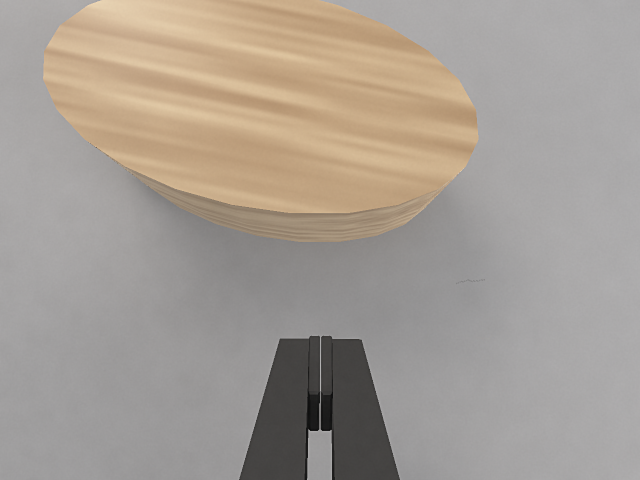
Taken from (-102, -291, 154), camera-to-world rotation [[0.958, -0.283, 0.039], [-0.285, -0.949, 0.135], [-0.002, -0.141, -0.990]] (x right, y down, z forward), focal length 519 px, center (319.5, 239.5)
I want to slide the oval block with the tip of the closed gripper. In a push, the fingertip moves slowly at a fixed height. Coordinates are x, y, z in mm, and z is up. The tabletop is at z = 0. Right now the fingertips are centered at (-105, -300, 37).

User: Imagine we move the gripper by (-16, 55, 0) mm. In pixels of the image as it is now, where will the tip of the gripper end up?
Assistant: (186, 147)

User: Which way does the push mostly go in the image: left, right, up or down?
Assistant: up

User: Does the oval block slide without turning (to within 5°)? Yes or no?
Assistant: No

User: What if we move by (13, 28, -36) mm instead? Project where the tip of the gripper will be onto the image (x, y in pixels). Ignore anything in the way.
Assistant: (335, 240)
